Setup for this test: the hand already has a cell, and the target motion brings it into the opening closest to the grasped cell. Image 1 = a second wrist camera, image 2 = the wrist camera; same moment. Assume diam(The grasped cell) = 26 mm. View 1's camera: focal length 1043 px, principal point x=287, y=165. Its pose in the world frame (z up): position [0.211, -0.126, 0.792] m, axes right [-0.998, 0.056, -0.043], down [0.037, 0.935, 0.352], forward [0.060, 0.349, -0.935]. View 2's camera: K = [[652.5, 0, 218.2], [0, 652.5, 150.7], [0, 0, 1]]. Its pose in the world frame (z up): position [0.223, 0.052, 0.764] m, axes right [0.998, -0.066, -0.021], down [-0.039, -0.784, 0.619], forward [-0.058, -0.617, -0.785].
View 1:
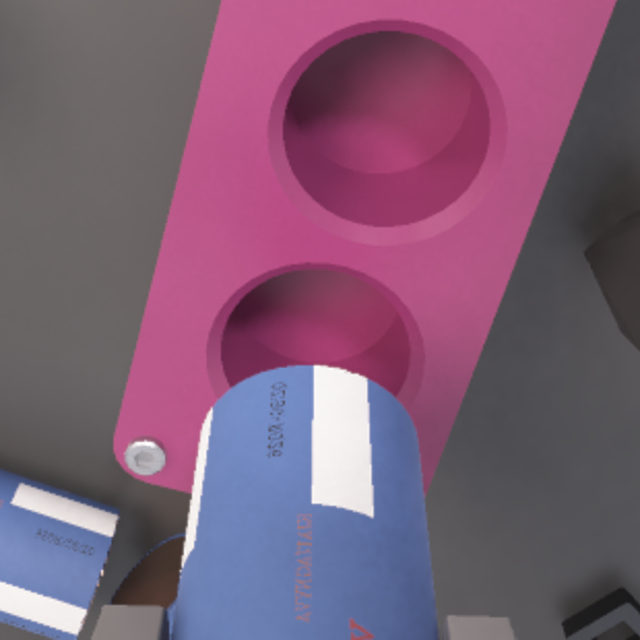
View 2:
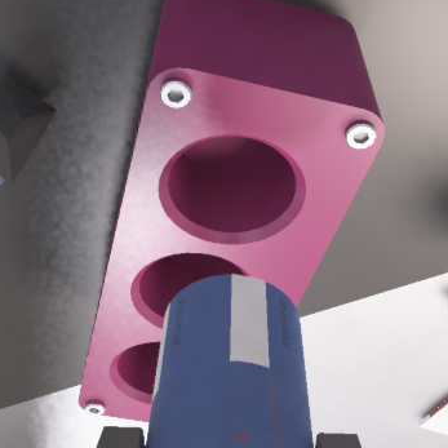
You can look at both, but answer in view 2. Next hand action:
Swing the cell's rear end 9° to the far side, pivoting on its leading end. Shift the cell 7 mm to the near side. Then guide it straight in.
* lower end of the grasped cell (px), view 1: x=309, y=447
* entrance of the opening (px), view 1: x=314, y=361
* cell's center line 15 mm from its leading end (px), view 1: x=306, y=549
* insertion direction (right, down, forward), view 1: [0.04, -0.35, 0.94]
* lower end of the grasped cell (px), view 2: x=232, y=326
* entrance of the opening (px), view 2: x=231, y=193
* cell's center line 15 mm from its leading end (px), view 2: x=230, y=389
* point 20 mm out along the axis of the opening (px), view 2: x=231, y=261
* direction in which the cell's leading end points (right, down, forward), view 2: [0.03, -0.49, 0.87]
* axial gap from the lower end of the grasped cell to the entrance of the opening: 30 mm
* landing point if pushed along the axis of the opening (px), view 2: x=232, y=214
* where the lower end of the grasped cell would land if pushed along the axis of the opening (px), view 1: x=313, y=322

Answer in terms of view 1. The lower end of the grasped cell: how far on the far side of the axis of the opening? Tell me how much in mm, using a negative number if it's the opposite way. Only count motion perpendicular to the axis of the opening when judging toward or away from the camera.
-7

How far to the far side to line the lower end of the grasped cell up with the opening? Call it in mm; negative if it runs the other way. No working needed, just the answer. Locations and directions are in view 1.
+7
